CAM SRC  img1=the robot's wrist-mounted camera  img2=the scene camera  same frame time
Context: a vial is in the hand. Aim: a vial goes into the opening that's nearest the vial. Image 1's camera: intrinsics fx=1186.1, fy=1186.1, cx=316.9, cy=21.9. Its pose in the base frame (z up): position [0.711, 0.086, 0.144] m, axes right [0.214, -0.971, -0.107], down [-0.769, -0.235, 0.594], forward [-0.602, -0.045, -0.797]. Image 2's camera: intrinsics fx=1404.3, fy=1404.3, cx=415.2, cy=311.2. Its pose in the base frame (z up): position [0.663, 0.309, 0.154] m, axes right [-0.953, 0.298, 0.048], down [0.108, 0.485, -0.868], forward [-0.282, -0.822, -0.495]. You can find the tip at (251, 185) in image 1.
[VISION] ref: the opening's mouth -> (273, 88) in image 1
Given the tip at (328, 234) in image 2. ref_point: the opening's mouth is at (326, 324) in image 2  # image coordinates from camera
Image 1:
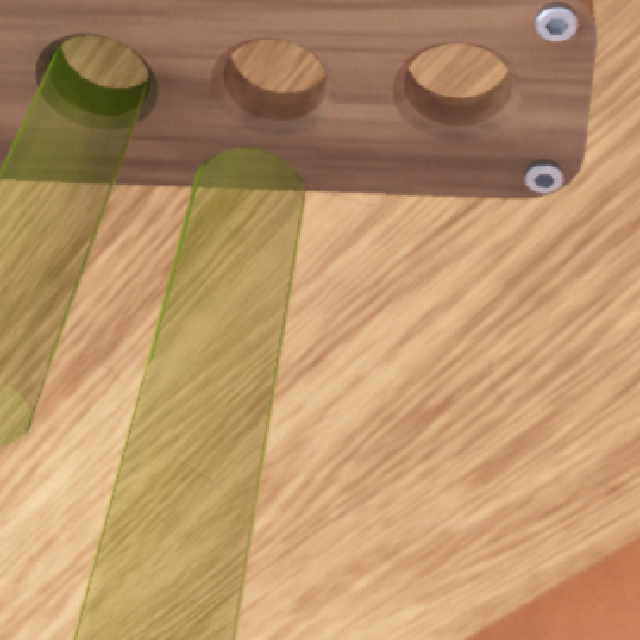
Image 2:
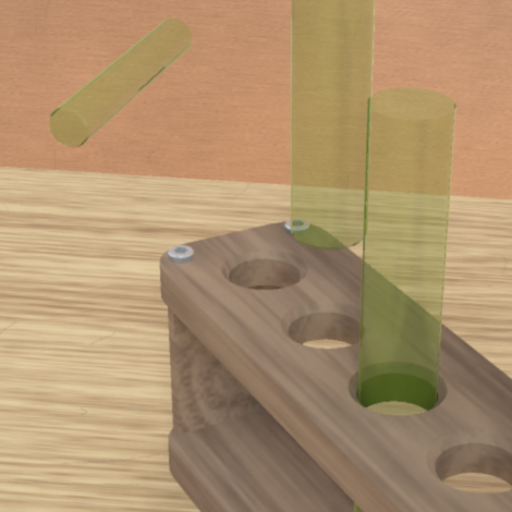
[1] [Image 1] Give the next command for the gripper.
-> It's lined up and straight, so slide it straight in.
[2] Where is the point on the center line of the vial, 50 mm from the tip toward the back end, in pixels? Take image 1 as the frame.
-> (171, 561)
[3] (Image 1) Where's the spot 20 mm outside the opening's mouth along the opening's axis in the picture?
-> (252, 188)
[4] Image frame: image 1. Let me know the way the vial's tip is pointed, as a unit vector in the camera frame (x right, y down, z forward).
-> [0.10, -0.59, 0.80]
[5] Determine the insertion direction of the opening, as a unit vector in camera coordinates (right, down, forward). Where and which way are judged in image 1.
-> [0.11, -0.59, 0.80]
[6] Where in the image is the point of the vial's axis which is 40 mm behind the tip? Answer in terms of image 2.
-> (332, 25)
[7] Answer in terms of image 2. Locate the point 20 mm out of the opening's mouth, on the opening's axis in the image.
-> (328, 231)
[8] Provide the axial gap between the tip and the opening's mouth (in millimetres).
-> 19.5 mm
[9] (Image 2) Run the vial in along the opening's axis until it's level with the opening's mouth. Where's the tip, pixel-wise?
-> (327, 324)
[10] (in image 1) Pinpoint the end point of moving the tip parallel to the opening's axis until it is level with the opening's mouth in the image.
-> (272, 87)
